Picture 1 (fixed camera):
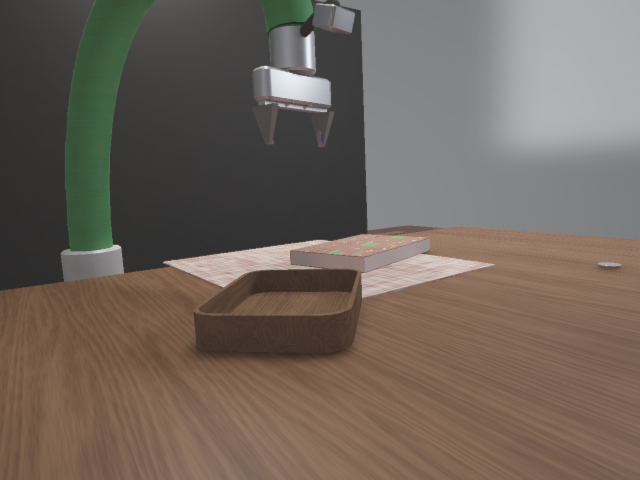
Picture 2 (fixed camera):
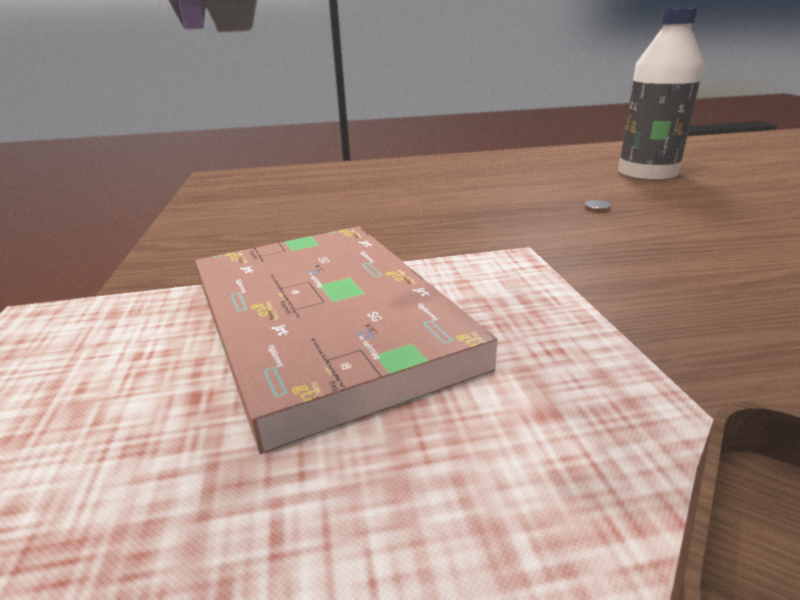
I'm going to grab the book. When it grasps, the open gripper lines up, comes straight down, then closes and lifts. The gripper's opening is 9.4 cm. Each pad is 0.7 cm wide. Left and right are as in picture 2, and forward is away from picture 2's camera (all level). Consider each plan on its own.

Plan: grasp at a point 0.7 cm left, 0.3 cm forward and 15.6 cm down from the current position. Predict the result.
A finger hits the book on the way in.

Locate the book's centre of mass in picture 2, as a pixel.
[323, 307]

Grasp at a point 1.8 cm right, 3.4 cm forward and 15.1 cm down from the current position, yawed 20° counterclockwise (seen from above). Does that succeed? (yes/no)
no

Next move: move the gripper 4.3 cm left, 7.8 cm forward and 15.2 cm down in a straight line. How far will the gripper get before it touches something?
About 16.6 cm

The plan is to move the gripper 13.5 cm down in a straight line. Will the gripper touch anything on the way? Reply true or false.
false

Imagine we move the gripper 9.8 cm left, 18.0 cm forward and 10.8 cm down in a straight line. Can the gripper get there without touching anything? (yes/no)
yes

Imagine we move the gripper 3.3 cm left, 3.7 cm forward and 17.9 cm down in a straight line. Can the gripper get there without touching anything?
No.
